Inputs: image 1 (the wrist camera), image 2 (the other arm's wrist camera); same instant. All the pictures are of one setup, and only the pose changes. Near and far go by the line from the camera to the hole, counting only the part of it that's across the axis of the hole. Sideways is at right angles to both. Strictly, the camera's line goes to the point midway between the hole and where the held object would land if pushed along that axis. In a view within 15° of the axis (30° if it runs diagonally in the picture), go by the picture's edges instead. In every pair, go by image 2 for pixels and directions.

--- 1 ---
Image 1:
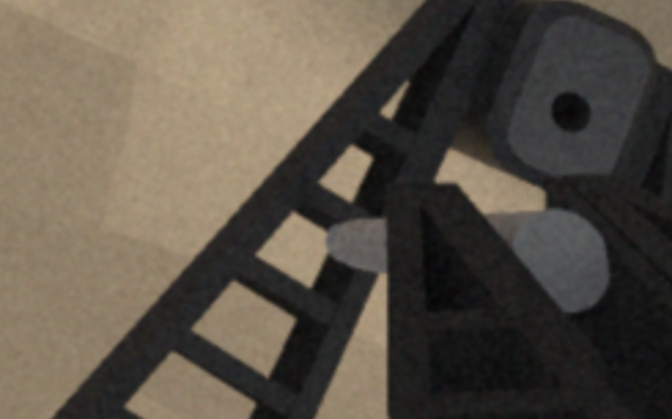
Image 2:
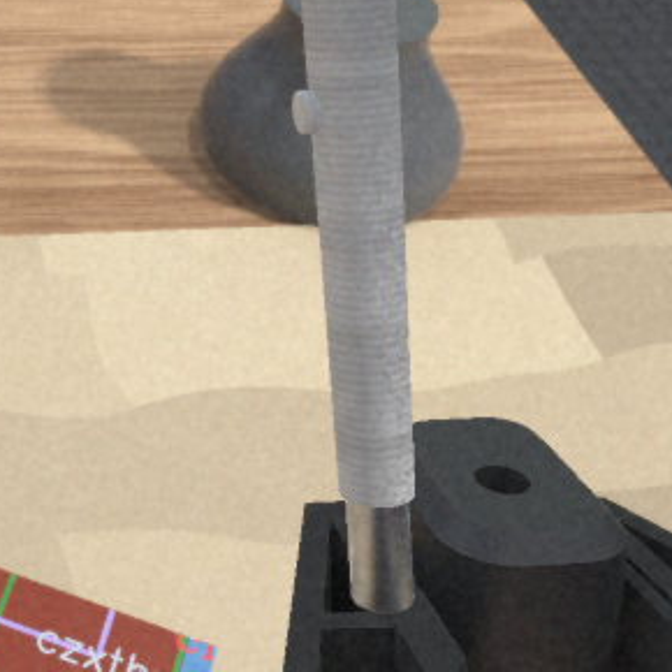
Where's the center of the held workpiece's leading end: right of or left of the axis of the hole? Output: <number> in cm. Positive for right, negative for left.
-0.7
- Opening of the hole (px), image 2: (502, 479)
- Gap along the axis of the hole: 0.6 cm

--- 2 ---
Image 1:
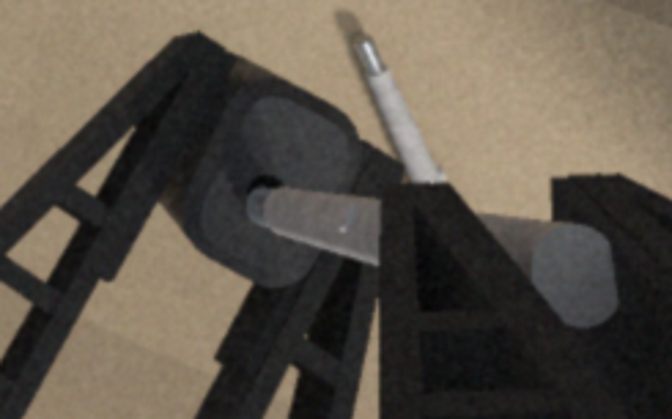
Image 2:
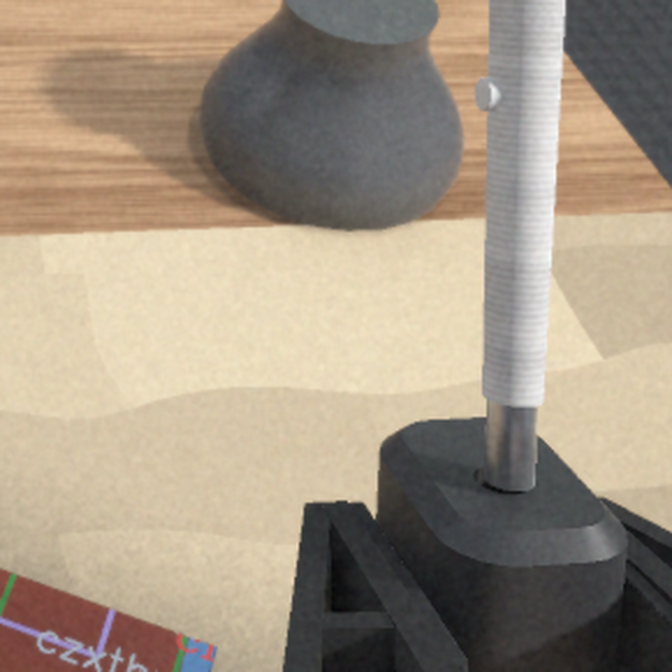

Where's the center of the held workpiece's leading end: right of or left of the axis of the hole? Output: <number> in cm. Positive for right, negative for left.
+0.1
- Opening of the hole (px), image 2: (502, 479)
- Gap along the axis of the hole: 0.0 cm

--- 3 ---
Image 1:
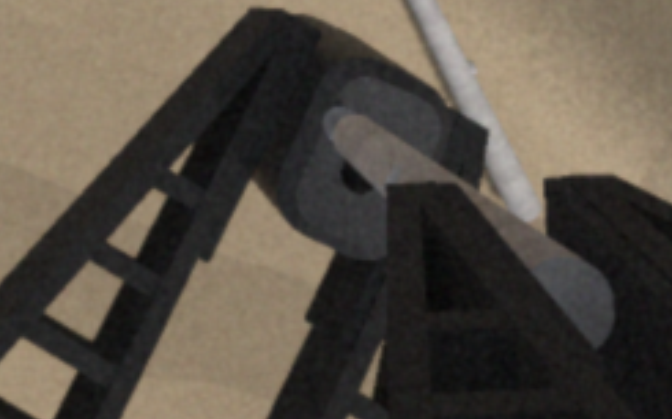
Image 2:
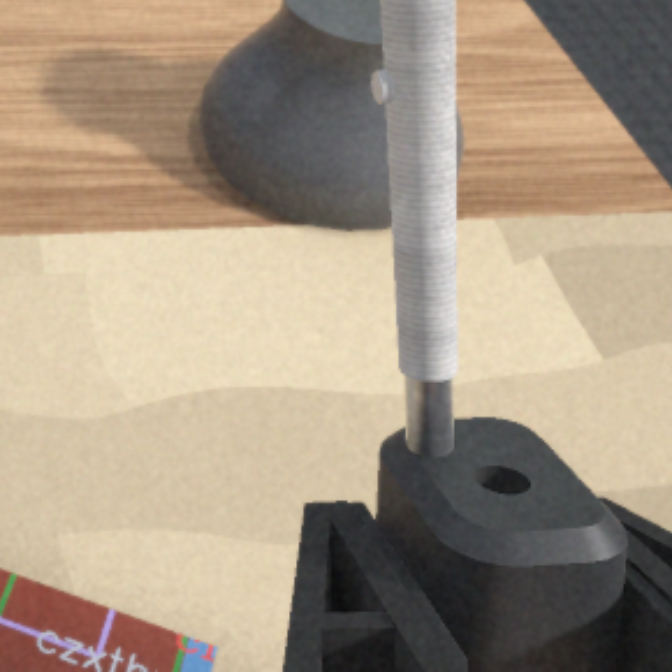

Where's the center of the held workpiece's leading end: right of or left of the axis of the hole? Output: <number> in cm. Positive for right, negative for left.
-0.6
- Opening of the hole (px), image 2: (502, 479)
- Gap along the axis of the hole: 0.1 cm
